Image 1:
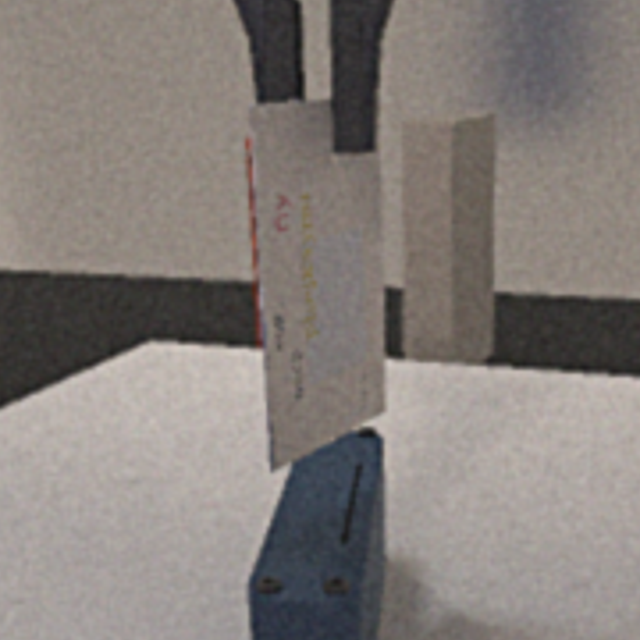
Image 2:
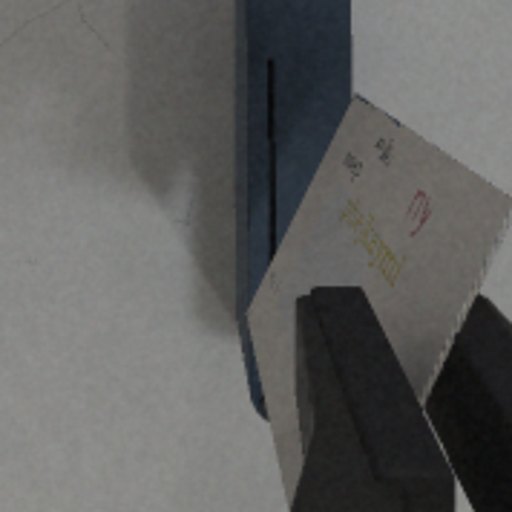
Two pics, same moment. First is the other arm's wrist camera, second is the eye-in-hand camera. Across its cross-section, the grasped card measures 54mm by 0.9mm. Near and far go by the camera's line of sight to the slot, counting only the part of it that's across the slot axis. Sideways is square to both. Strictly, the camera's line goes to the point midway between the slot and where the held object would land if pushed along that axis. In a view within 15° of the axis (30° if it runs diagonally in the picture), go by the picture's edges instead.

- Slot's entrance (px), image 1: [352, 501]
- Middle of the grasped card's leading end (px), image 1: [332, 440]
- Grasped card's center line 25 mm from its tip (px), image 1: [328, 348]
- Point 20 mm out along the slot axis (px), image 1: [349, 430]
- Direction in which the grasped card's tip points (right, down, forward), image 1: [0.04, 0.95, 0.32]
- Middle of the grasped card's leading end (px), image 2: [303, 202]
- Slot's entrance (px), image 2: [272, 172]
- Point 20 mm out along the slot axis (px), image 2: [283, 195]
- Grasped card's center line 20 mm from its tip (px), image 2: [319, 230]
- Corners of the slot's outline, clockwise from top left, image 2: [267, 61], [274, 61], [276, 286], [269, 286]
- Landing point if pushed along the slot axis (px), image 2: [292, 183]
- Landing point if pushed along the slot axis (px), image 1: [334, 498]
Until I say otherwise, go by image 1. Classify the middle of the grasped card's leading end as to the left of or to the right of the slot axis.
Left
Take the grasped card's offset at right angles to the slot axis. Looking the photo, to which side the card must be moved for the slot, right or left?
Right
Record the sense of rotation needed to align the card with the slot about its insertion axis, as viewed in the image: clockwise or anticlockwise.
anticlockwise
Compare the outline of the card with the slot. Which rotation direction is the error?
Clockwise
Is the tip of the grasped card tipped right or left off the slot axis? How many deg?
0°
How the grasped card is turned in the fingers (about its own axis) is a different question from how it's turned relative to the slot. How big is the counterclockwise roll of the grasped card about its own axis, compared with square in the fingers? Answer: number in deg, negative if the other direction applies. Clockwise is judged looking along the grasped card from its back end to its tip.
-28
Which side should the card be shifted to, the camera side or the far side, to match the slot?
The camera side, 3.0 mm.
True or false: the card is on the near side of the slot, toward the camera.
False
